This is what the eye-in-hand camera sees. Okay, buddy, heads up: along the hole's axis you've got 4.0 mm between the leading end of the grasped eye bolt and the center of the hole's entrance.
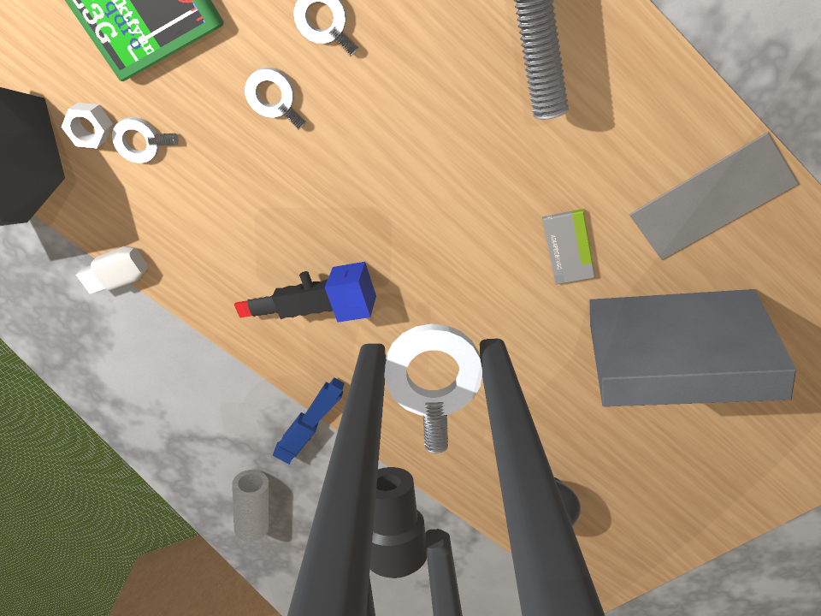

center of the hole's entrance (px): [387, 482]
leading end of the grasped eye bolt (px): [436, 447]
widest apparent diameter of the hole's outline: 27 px
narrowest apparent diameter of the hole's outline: 16 px
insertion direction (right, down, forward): [0.10, 0.92, 0.38]
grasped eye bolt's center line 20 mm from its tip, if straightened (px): [429, 376]
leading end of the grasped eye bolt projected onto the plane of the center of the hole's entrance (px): [437, 460]
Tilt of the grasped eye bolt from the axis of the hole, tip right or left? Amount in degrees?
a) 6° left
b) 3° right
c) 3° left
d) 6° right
c
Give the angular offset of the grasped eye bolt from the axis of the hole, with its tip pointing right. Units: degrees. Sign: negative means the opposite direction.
-3
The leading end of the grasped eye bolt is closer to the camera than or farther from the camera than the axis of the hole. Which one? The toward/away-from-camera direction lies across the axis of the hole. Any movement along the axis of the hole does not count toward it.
farther
